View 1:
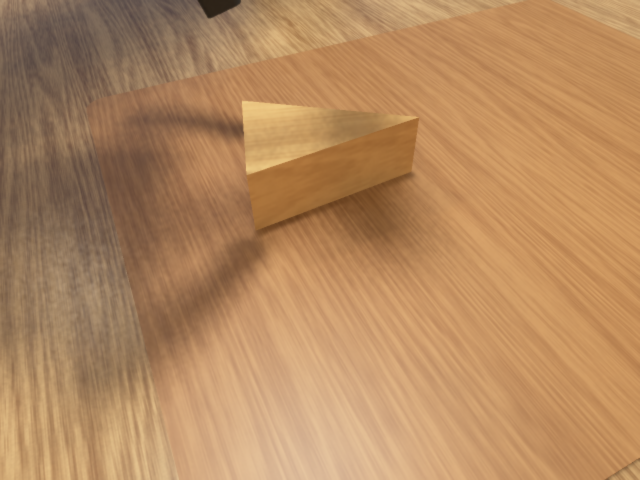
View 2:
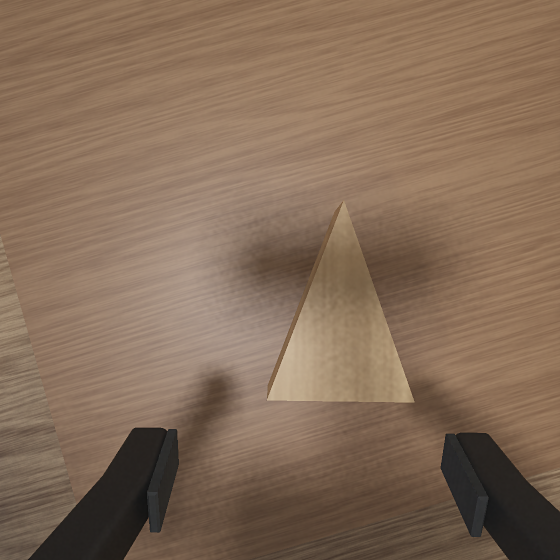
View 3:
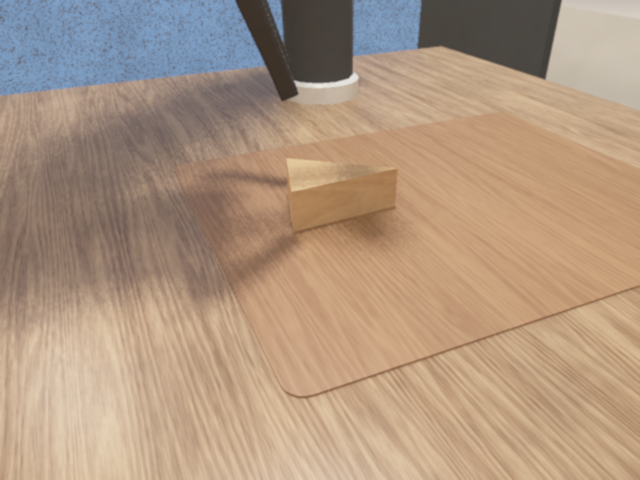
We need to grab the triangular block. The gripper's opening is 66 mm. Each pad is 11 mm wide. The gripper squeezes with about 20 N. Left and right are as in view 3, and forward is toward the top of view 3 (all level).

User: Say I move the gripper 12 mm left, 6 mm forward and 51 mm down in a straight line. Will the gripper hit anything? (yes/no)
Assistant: no
